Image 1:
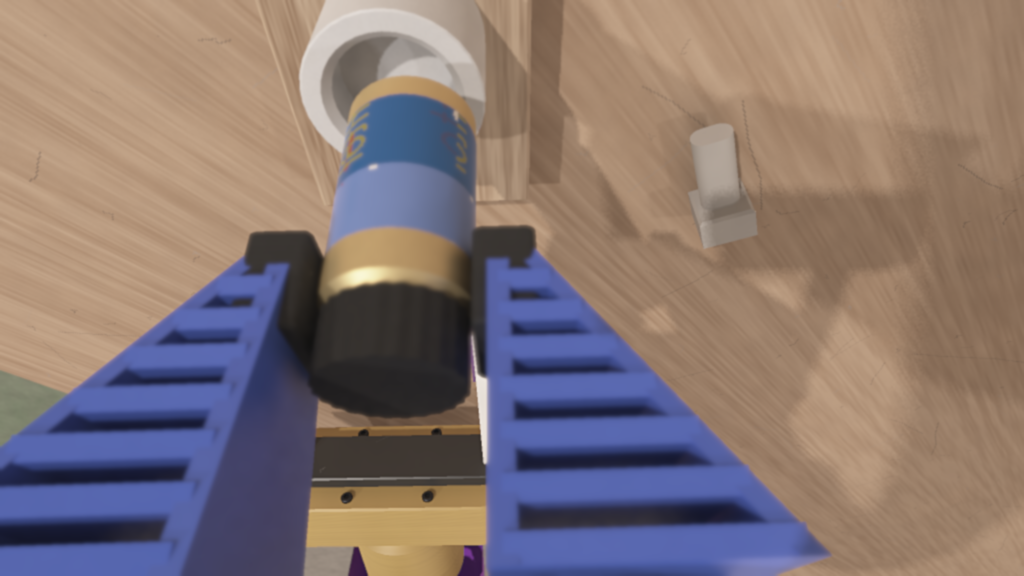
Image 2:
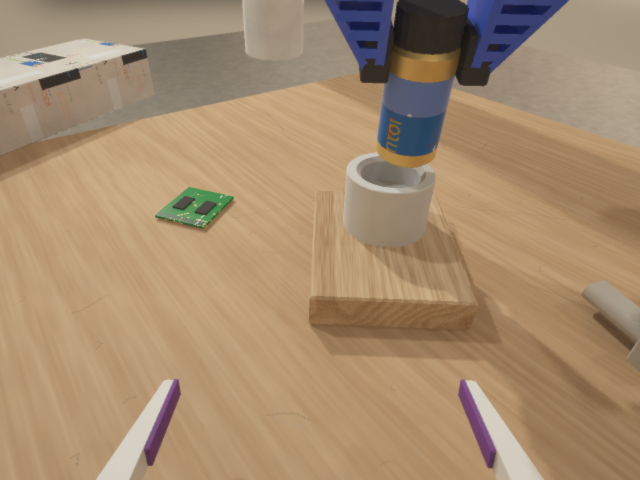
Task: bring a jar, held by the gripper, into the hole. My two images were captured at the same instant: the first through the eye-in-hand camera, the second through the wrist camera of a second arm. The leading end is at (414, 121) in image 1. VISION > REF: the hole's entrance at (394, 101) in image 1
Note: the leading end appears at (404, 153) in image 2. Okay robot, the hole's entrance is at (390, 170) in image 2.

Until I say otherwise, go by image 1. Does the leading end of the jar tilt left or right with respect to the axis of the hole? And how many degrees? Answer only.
2° left
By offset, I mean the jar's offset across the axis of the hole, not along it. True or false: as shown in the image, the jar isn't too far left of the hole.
True
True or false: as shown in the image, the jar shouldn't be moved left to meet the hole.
False
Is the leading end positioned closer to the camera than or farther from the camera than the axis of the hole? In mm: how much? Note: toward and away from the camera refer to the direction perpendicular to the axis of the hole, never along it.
2 mm closer
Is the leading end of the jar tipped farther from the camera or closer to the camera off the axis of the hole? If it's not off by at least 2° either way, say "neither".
Closer
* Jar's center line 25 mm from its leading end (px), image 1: (406, 214)
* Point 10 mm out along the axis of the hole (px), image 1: (389, 128)
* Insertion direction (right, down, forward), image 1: [-0.03, -0.76, 0.65]
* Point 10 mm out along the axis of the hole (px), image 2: (393, 150)
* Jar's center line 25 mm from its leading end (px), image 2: (414, 100)
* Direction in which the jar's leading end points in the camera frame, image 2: [-0.01, 0.72, 0.70]
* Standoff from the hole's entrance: 8 mm
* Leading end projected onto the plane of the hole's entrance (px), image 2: (402, 170)
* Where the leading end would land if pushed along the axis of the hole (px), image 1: (417, 99)
